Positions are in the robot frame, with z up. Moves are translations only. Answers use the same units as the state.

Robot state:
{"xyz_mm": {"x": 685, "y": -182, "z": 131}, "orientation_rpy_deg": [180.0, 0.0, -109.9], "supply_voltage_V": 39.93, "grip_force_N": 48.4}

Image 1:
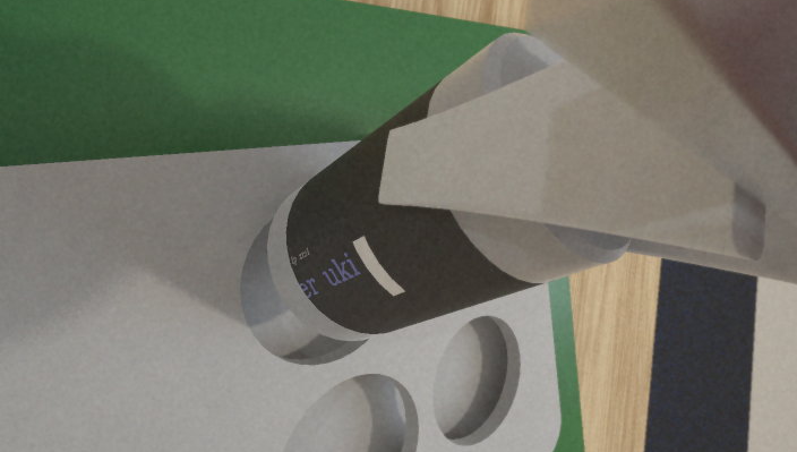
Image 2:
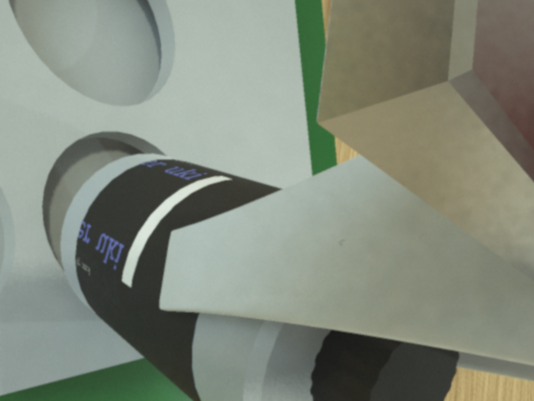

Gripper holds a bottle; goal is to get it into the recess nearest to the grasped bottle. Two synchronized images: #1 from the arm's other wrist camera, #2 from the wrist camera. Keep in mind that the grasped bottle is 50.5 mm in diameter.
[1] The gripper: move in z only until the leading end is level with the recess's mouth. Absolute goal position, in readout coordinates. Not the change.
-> {"x": 685, "y": -182, "z": 121}
